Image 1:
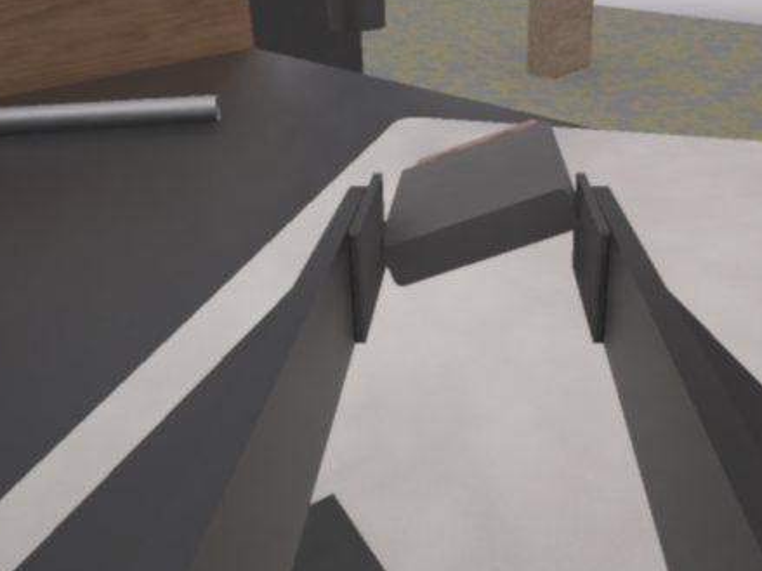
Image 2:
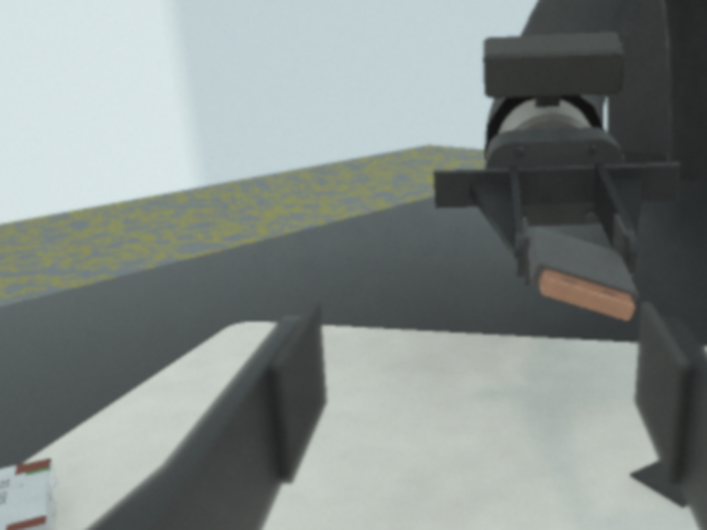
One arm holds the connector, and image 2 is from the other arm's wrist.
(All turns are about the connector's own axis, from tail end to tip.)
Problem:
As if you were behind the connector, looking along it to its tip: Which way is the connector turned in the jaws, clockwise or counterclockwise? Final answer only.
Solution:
Counterclockwise
